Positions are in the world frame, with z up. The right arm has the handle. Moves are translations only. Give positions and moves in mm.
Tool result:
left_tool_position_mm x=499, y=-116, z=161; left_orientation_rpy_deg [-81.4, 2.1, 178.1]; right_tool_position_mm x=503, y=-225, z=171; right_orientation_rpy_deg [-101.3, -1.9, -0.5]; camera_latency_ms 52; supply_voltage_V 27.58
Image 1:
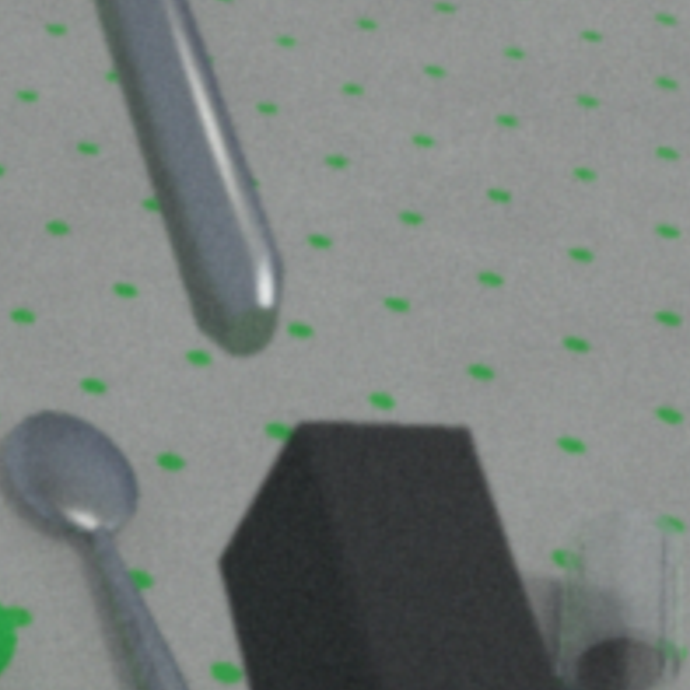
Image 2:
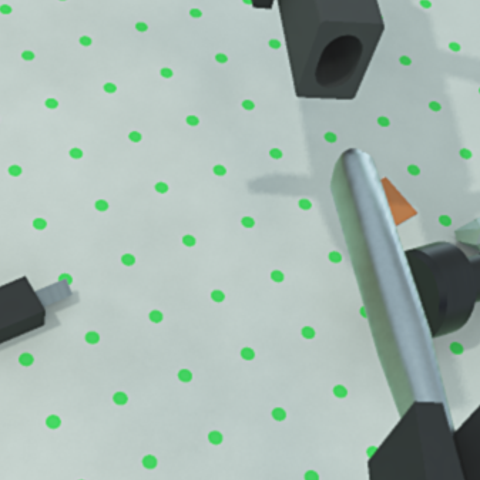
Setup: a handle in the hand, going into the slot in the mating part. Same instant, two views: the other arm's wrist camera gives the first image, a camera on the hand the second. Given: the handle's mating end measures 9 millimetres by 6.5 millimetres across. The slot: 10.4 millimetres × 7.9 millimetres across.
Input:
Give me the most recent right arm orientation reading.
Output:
[-101.3, -1.9, -0.5]
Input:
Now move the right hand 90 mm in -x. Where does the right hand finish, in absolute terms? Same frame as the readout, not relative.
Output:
x=413, y=-225, z=171
